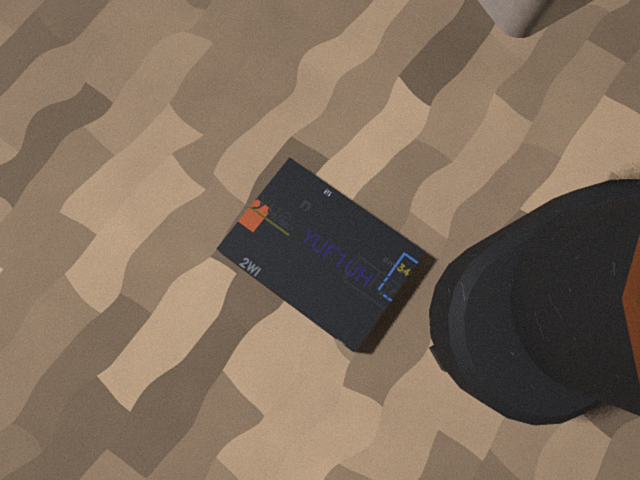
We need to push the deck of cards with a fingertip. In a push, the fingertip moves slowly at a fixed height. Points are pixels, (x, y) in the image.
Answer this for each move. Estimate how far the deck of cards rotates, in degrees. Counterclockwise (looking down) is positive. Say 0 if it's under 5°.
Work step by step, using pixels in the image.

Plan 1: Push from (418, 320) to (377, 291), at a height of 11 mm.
Center of mass: (320, 253)
Looking along the push, its line passes 1 mm right of the center of mass.
That leaves almost no lever to turn it.
Answer: 0
